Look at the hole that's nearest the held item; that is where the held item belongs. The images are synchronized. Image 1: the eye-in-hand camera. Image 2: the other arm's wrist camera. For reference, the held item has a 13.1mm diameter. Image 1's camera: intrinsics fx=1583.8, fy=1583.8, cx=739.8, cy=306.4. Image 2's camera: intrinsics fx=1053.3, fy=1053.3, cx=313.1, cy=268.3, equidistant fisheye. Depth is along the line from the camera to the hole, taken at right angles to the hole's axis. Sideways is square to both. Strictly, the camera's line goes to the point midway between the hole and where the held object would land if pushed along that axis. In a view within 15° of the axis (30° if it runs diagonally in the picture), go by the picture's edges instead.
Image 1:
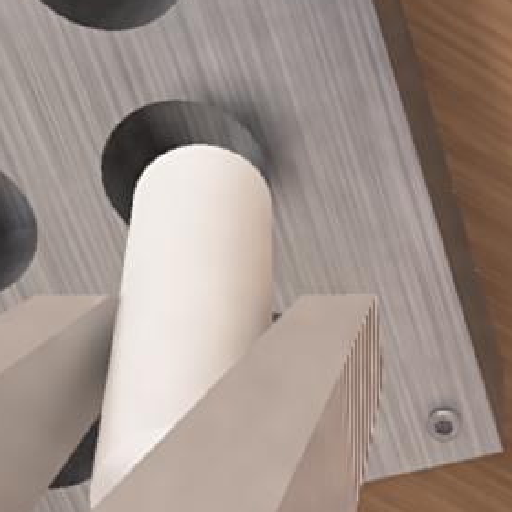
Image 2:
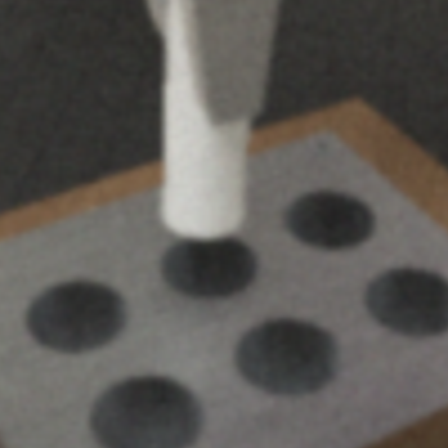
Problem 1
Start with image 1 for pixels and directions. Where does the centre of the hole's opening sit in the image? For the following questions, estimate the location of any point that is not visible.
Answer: x=185, y=176
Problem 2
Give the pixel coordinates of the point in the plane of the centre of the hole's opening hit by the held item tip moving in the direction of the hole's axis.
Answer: x=217, y=176
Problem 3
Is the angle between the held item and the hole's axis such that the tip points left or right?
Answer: Left
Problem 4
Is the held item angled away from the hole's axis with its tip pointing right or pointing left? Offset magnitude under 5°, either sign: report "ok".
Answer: Left
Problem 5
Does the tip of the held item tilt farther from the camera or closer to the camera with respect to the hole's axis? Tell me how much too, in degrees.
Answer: Closer, 1°
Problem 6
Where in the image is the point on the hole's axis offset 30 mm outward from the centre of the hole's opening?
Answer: x=122, y=300
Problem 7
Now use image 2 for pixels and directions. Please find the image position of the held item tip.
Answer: x=203, y=216
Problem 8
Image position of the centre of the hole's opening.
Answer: x=209, y=265
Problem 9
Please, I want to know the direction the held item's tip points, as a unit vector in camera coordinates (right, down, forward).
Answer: [-0.09, 0.84, 0.54]
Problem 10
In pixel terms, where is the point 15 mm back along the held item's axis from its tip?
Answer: x=206, y=134
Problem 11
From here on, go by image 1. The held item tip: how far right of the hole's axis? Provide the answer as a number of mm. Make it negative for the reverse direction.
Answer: +2.8
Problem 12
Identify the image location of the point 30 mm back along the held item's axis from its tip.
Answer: x=192, y=363
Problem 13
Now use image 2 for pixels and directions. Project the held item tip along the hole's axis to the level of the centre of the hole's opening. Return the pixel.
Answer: x=204, y=253
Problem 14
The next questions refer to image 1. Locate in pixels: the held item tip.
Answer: x=203, y=204
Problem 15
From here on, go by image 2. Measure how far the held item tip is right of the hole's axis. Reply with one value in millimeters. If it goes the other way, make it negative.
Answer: -0.9
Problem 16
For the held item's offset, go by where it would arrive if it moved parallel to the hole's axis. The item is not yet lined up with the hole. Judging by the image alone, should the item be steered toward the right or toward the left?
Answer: Toward the right
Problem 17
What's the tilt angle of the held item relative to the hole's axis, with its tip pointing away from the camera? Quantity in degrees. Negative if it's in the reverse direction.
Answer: -8
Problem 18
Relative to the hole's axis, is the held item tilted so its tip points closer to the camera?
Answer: Yes
